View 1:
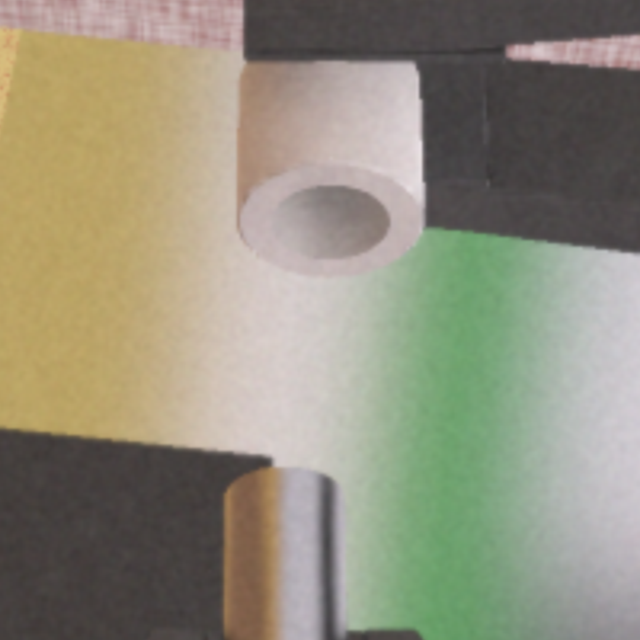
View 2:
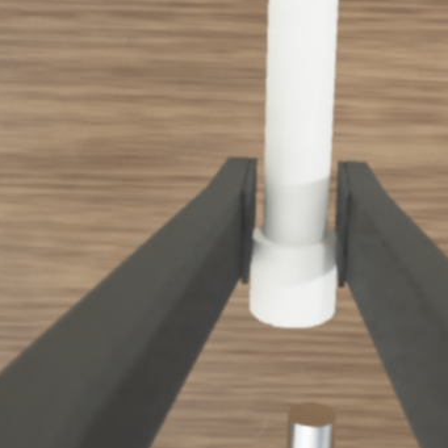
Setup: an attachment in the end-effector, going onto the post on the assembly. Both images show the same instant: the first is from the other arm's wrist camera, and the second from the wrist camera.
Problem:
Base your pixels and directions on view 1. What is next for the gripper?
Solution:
Shift the attachment 3.7 mm to the left and 4.5 mm away from the viewer. Then push it straight on.
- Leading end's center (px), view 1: (330, 223)
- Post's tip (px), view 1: (285, 497)
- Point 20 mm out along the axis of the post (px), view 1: (285, 289)
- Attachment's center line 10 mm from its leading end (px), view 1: (329, 127)
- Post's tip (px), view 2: (312, 414)
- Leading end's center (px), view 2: (292, 309)
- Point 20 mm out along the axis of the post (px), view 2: (316, 318)
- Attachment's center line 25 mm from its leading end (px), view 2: (296, 177)
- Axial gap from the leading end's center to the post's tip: 23.3 mm
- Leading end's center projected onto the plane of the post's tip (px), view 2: (288, 424)
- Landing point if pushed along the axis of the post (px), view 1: (333, 467)
